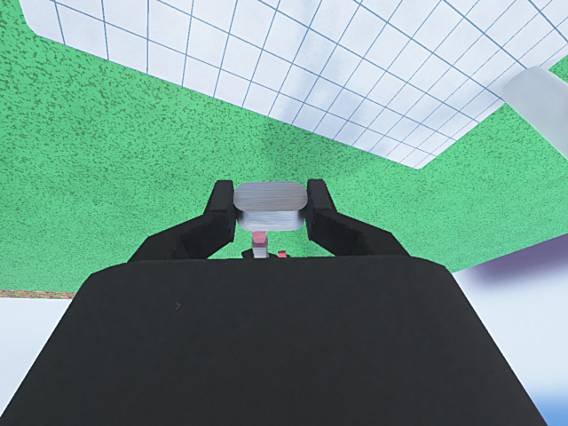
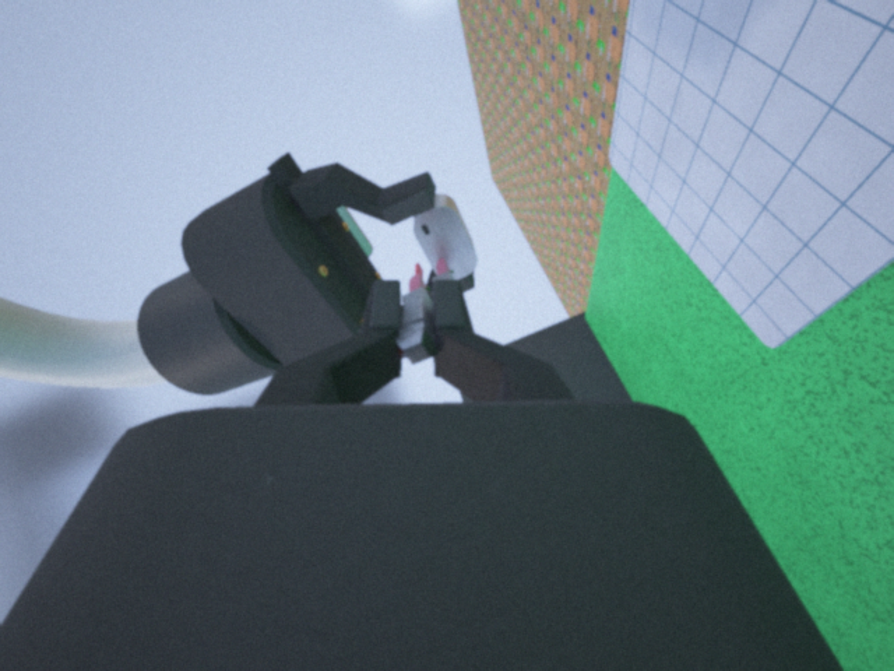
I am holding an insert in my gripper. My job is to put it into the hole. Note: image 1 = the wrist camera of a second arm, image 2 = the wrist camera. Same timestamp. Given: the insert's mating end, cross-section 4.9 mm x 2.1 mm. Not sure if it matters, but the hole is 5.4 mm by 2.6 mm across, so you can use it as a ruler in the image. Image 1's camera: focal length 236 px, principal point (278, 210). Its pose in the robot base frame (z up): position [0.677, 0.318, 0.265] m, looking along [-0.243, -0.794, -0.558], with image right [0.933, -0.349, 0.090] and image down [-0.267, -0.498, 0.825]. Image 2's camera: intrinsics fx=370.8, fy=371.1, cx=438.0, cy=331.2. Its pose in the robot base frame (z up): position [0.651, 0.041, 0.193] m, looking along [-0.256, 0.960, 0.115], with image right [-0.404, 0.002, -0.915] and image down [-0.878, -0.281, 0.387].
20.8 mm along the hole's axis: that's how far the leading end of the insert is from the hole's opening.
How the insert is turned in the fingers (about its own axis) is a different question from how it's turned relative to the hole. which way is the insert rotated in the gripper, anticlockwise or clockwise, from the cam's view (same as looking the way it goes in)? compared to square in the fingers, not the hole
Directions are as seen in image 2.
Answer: anticlockwise
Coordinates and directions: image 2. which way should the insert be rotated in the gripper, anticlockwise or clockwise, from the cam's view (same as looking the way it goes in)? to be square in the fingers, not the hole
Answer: clockwise
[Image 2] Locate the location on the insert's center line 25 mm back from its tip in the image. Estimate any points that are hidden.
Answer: (418, 297)
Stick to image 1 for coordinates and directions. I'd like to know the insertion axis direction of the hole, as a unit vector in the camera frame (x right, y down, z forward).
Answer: [0.01, -0.66, -0.75]
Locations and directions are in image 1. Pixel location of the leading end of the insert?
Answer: (281, 251)
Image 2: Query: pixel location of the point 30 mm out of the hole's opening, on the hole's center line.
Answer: (426, 263)
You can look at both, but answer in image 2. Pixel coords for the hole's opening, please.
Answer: (425, 229)
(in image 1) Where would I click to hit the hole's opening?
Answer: (291, 222)
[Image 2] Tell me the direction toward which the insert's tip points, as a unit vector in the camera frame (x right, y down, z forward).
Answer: [-0.03, -0.56, 0.83]
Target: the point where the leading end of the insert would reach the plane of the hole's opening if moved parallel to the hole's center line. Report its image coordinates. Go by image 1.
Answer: (282, 231)
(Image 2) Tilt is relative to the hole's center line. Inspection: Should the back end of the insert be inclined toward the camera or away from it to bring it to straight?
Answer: The back end should be inclined 5° away from the camera.
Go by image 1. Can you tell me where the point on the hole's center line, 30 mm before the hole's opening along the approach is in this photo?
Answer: (289, 251)
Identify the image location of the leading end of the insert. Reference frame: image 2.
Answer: (419, 267)
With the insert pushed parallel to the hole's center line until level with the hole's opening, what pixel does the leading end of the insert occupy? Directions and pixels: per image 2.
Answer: (419, 244)
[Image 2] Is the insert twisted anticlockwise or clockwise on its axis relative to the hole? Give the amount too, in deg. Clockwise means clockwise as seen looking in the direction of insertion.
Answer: Hard to tell from this view: probably between 9° clockwise and 21° anticlockwise. I'd look again from closer, or from another side.
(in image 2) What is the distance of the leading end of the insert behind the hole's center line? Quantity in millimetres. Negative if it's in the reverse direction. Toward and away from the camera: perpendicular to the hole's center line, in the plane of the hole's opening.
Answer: 7.1
